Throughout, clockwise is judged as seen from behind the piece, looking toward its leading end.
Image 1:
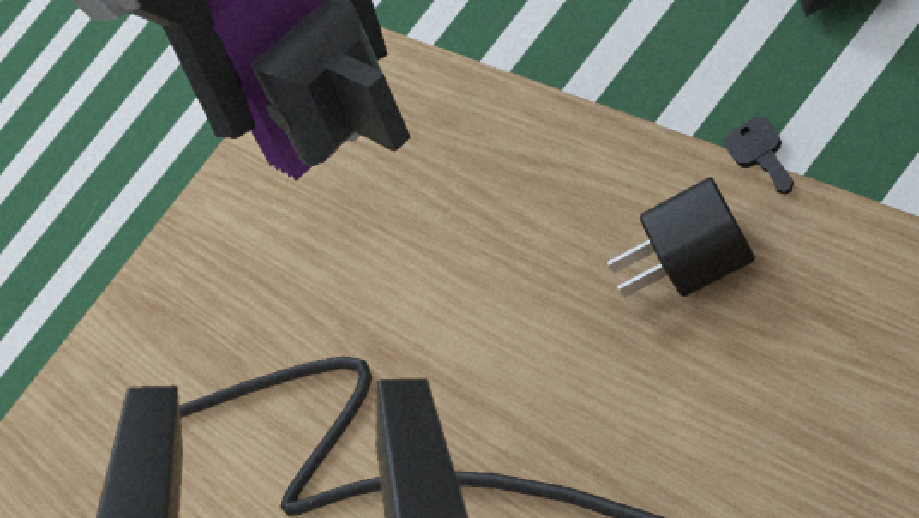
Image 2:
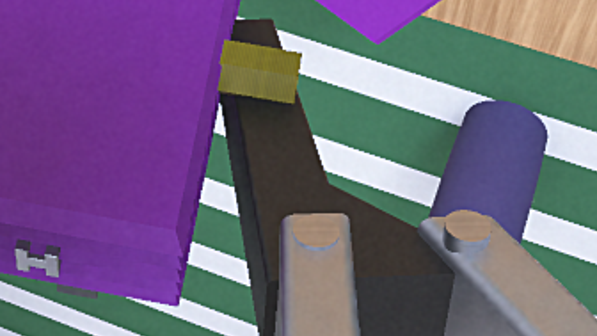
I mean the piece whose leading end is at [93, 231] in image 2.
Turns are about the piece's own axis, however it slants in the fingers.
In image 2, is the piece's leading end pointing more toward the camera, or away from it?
Away

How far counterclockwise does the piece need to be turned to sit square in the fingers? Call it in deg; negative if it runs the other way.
14
